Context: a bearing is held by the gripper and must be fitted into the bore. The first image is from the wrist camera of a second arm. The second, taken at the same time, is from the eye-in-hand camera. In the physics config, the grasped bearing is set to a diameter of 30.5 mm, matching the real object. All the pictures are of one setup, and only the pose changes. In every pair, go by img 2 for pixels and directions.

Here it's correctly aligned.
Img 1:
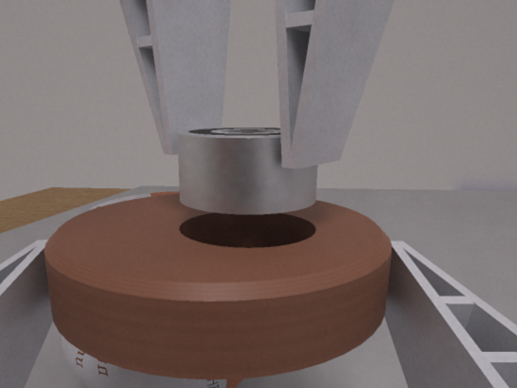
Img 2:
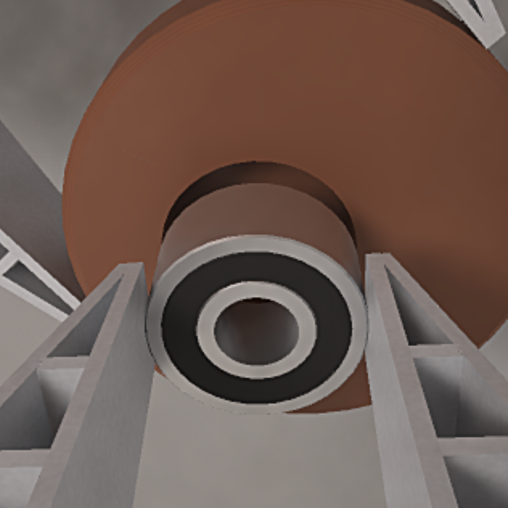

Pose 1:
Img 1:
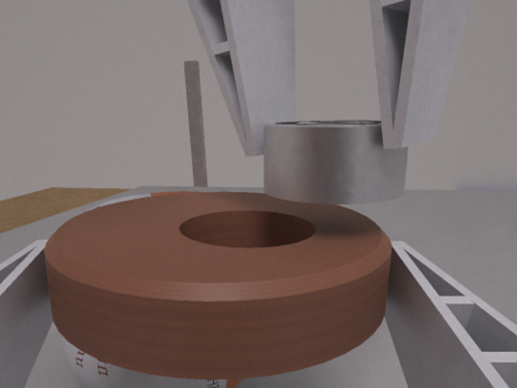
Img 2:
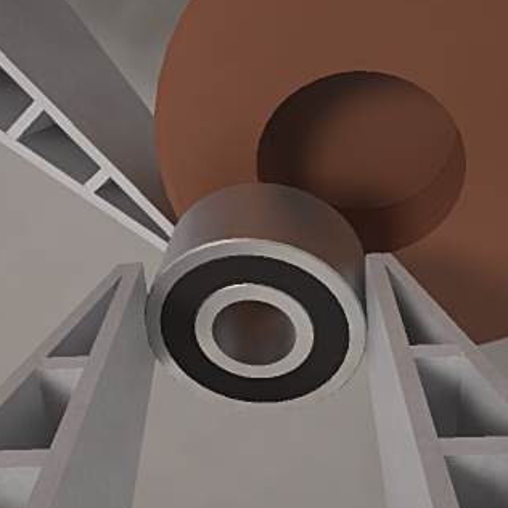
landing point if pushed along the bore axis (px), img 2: (271, 240)
